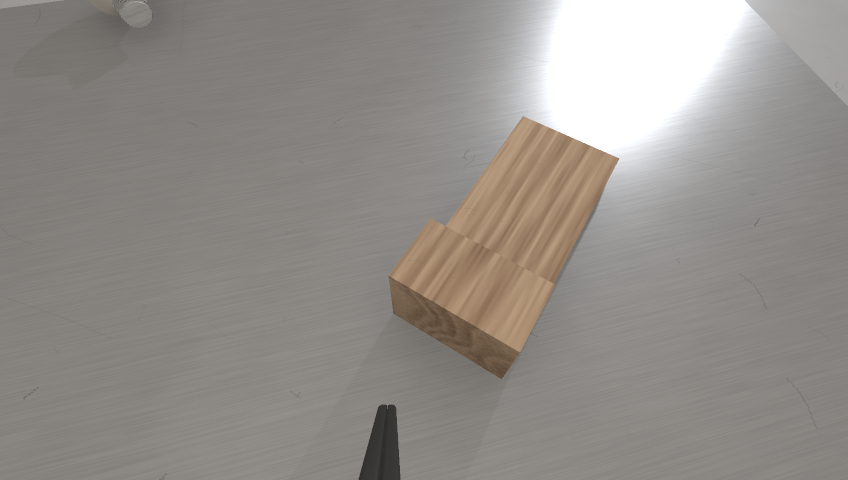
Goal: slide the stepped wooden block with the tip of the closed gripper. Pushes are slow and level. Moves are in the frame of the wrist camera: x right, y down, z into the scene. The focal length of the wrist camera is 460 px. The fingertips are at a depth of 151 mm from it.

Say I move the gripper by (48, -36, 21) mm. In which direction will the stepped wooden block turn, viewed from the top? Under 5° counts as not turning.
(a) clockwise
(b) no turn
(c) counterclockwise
c

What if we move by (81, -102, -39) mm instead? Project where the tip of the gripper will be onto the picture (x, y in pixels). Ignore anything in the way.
(707, 54)

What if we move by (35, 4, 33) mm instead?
(482, 390)

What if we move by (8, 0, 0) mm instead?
(411, 412)

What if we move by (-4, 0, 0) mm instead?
(374, 412)

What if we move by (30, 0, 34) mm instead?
(469, 381)
